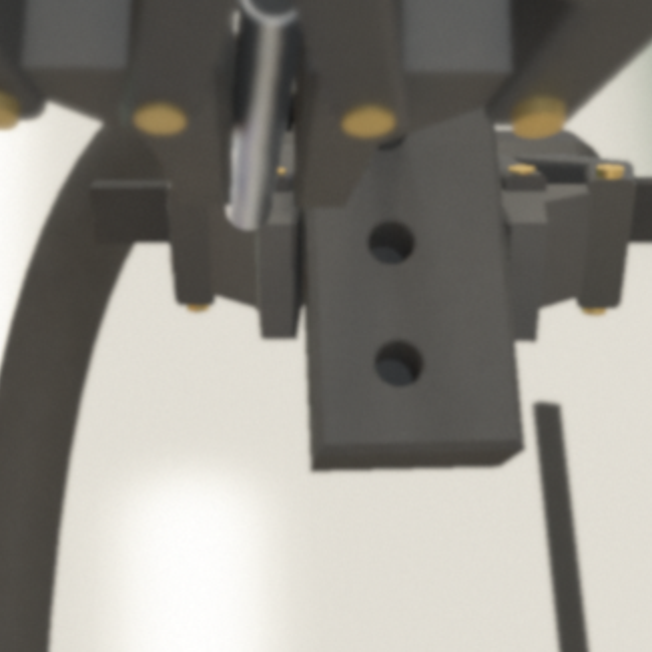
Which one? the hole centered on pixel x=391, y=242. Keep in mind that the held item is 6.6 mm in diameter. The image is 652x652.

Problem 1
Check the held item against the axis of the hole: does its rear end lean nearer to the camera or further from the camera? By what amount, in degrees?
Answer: 0°
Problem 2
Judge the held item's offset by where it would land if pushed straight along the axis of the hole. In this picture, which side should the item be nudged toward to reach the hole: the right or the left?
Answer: It should be nudged toward the right.
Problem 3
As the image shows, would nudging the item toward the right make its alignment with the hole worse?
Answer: No
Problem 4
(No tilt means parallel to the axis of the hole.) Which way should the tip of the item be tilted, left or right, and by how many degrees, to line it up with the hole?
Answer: Right, 3 degrees
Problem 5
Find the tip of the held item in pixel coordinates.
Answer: (248, 208)
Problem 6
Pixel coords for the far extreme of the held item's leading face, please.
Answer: (252, 187)
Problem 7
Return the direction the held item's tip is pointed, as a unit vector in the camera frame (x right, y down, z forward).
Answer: [-0.03, 0.22, 0.98]
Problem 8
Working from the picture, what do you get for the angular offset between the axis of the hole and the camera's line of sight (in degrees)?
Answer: 23
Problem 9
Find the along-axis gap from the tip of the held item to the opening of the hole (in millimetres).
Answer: 11.5
